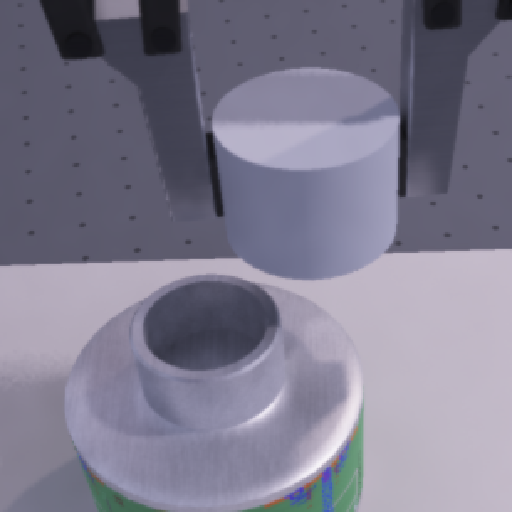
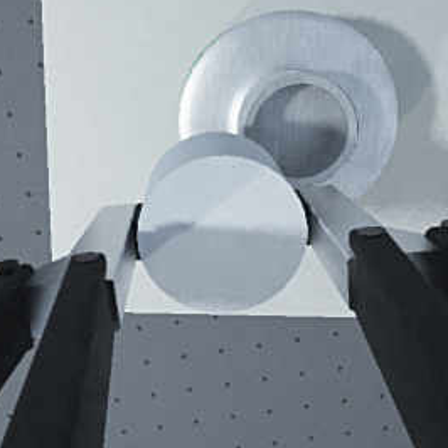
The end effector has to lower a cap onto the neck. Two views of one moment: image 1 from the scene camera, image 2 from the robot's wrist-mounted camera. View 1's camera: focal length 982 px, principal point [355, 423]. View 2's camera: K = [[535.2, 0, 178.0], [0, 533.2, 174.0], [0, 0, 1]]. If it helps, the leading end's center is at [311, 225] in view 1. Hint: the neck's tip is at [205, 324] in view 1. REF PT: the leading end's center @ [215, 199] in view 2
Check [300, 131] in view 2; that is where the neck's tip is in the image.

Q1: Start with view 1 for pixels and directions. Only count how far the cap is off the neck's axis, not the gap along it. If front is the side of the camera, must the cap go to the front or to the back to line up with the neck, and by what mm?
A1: To the front, 15.4 mm.
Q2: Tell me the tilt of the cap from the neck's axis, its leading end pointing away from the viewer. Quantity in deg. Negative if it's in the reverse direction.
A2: -3.0
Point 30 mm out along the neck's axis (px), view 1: [187, 218]
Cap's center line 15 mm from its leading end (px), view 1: [308, 168]
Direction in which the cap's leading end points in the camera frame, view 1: [0.01, 0.66, 0.75]
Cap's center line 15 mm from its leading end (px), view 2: [218, 218]
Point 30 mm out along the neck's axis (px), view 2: [326, 149]
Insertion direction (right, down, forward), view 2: [0.02, -0.22, 0.98]
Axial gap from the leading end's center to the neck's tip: 12.5 mm
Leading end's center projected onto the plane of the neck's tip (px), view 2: [213, 188]
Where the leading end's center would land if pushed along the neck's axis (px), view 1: [313, 267]
